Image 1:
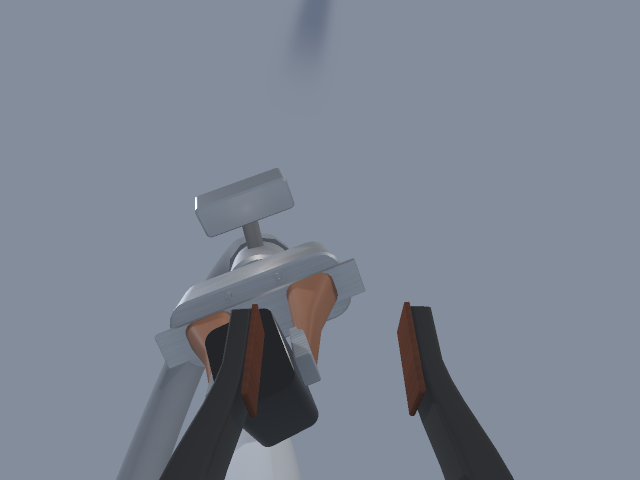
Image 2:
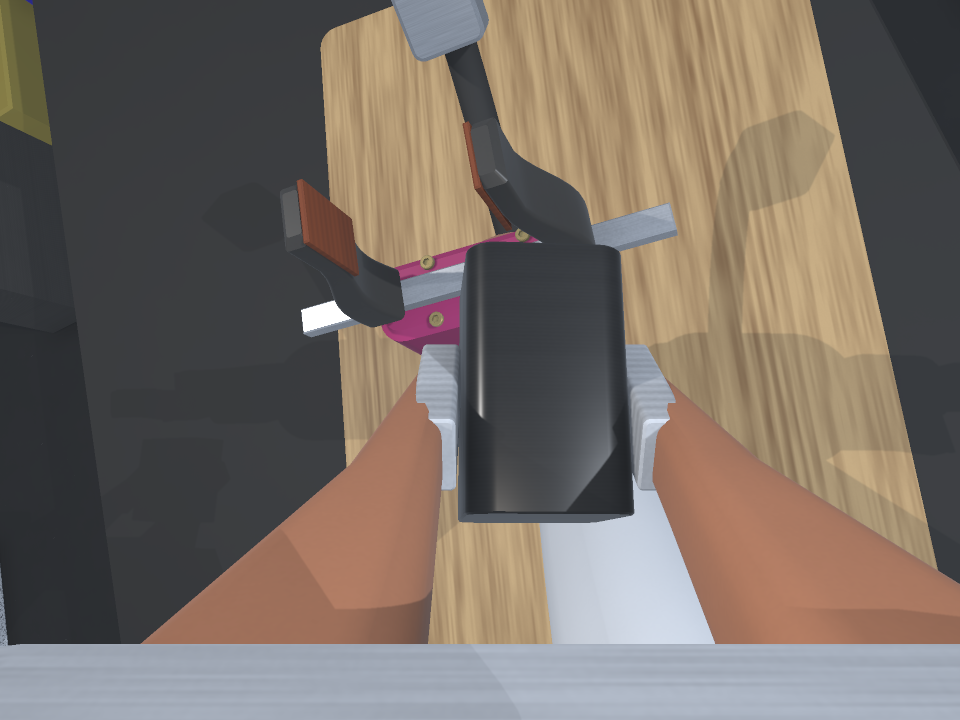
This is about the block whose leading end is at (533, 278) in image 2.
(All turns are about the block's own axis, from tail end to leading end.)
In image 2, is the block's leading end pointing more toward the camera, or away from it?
away

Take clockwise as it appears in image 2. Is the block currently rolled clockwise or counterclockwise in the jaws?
clockwise

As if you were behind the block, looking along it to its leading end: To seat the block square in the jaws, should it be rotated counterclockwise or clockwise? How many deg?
4° counterclockwise

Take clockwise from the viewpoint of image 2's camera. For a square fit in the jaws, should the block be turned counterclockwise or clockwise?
counterclockwise

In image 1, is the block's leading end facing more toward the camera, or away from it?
toward
